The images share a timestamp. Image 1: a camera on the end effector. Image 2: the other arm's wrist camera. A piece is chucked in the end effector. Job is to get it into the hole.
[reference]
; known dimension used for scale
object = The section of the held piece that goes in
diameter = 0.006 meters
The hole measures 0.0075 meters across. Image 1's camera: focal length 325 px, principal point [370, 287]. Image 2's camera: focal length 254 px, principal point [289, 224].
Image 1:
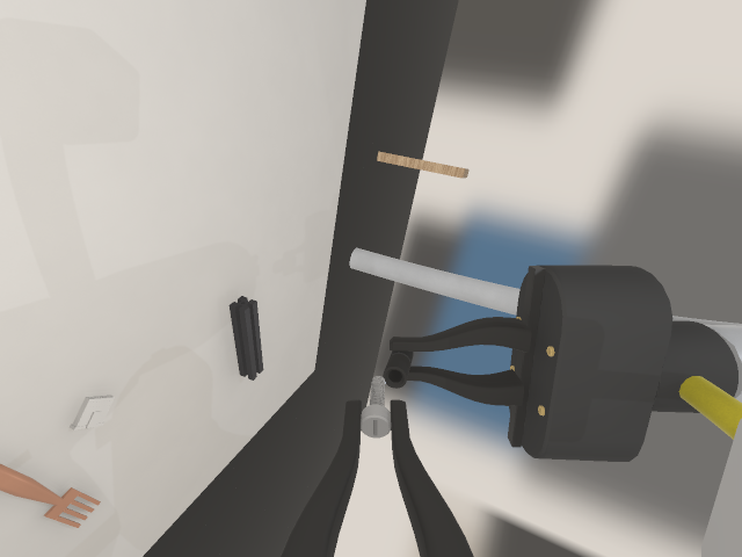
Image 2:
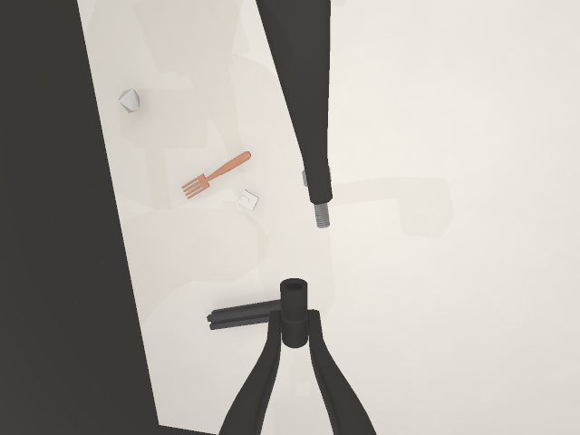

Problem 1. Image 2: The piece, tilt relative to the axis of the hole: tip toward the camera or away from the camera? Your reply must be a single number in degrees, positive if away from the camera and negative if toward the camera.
10

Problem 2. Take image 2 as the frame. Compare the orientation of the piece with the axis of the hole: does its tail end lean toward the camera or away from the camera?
Toward
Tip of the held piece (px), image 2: [323, 225]

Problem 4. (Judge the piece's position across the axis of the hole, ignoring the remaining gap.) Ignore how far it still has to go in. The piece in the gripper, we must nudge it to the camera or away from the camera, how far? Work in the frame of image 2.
To the camera, 3.5 mm.

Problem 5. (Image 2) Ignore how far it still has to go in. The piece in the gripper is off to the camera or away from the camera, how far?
Away from the camera, 3.5 mm.
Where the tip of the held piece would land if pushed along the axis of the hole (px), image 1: [390, 353]
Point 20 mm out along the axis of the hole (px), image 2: [293, 243]
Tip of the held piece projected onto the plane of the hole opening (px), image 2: [322, 281]
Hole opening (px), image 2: [293, 284]

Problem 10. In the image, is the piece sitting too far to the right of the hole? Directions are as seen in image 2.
Yes

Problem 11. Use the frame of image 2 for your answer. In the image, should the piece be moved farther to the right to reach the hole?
No
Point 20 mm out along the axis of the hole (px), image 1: [387, 399]

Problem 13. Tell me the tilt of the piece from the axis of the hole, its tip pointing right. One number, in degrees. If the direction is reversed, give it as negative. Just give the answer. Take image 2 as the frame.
8

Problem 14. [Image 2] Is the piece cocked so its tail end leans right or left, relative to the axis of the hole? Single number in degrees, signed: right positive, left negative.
-8
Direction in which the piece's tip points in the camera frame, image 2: [0.18, 0.89, 0.42]
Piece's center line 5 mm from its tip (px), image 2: [322, 215]
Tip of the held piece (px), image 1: [378, 381]
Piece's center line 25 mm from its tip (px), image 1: [375, 426]
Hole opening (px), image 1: [394, 377]
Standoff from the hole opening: 27.3 mm

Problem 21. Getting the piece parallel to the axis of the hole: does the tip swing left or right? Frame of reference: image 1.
Right

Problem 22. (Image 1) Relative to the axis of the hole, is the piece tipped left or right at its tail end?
Right

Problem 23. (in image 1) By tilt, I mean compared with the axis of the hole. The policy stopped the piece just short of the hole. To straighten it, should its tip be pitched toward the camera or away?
Its tip should be pitched away from the camera.

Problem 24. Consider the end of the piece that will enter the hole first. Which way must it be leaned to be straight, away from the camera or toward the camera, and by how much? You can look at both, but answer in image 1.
Away from the camera, 6°

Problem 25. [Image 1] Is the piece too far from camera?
No

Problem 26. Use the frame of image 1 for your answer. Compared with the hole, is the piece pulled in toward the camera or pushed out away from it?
Pulled in
